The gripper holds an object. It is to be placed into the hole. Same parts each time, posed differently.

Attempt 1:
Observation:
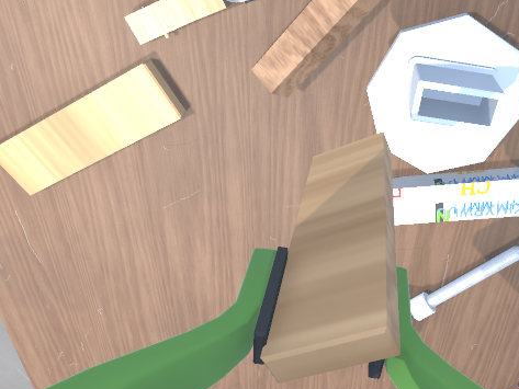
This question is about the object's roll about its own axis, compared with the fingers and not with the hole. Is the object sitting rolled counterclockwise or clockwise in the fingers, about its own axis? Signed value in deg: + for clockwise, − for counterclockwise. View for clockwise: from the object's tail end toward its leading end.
-29.4
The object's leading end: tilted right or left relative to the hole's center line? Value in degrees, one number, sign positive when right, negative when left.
0.2
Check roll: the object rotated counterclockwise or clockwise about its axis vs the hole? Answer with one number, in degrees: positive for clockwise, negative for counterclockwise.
-29.4
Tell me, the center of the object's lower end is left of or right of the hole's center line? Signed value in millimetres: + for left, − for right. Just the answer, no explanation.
33.3
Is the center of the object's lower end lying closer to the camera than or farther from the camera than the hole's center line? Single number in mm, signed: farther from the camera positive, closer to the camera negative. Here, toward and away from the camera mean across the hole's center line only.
0.4
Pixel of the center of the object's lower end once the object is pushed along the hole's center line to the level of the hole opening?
[354, 126]

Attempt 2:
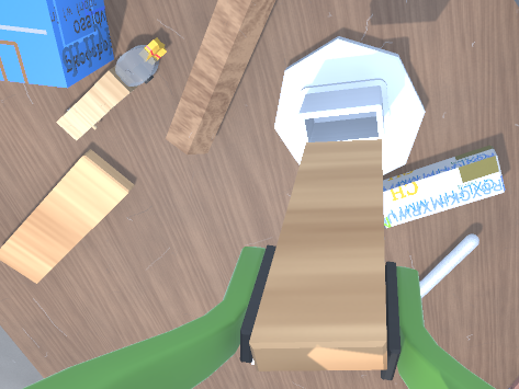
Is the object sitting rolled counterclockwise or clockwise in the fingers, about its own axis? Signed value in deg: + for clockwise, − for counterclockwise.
-11.6
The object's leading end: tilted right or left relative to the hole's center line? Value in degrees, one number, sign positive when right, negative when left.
0.0
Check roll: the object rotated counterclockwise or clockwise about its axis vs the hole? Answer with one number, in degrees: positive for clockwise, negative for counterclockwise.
3.5
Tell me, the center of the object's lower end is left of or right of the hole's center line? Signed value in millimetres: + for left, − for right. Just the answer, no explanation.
-1.9
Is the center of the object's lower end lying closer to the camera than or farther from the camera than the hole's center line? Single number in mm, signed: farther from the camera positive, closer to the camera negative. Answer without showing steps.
-2.6
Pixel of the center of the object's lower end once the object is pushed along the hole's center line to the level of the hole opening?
[348, 121]

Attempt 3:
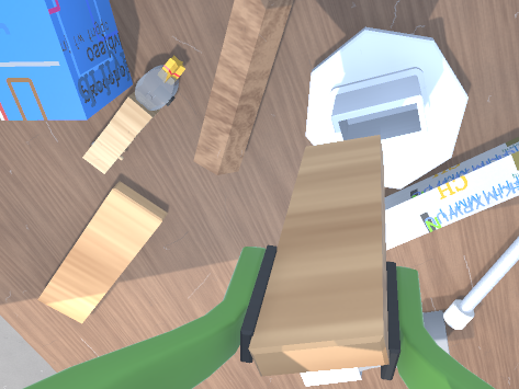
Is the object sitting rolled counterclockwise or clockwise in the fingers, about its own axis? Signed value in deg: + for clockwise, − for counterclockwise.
-18.5
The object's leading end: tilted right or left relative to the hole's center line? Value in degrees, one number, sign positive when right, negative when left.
0.0
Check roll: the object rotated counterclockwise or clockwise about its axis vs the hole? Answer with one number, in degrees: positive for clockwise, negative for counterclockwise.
4.0
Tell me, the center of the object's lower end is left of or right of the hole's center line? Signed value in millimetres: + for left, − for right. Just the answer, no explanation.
10.0
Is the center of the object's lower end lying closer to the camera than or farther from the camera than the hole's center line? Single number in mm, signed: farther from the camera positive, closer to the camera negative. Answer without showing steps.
4.1
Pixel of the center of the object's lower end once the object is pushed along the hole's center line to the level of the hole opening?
[346, 137]
